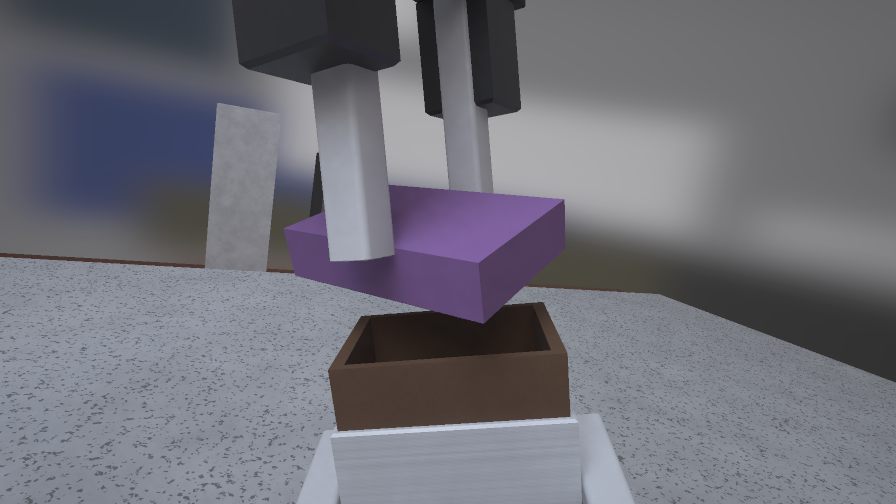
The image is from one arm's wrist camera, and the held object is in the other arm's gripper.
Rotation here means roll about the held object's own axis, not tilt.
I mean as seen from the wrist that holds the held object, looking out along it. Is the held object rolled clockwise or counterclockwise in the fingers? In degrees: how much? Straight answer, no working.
Clockwise, 5.6 degrees

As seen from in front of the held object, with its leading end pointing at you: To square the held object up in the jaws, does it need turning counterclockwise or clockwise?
Clockwise

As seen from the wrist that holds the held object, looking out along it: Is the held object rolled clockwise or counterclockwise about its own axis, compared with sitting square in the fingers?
Clockwise

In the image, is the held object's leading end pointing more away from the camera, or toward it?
Away

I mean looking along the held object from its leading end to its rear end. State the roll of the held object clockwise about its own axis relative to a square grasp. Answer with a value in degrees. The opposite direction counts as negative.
-5.6
